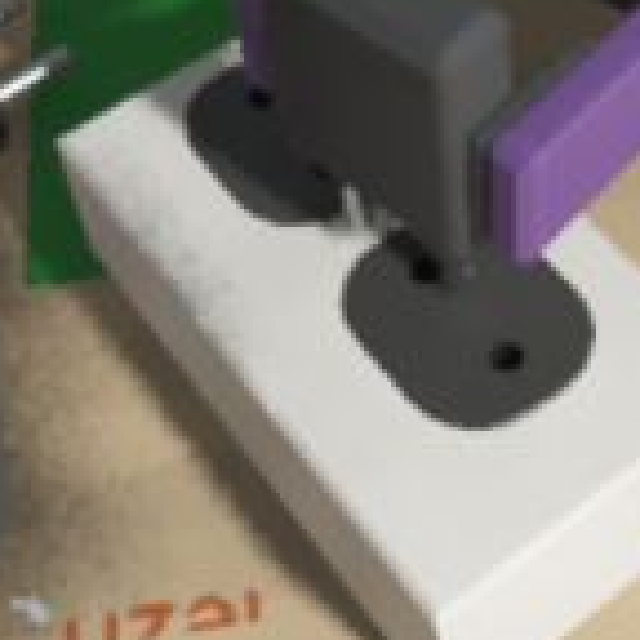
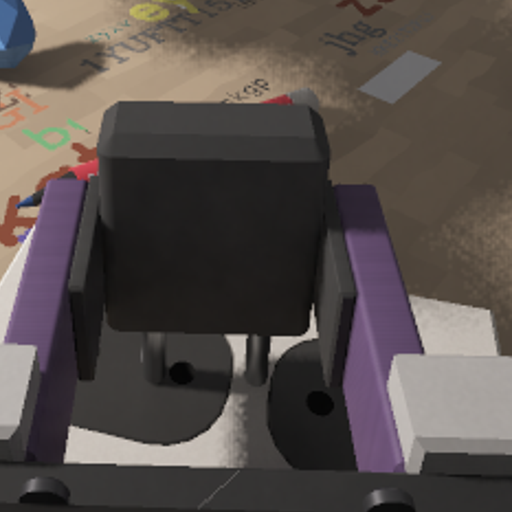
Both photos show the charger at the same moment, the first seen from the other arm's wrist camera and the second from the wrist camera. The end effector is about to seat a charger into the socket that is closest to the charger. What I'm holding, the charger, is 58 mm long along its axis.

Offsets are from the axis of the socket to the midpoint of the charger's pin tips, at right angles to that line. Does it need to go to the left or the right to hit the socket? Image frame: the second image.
left
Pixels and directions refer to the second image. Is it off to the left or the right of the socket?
right
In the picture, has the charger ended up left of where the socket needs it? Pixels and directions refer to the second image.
No
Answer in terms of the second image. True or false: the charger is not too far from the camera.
True
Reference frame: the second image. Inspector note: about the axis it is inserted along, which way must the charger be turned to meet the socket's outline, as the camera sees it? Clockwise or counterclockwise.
clockwise
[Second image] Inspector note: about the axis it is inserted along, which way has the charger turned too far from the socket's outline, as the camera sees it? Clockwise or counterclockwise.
counterclockwise
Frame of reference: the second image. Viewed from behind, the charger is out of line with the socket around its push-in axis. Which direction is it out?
Counterclockwise
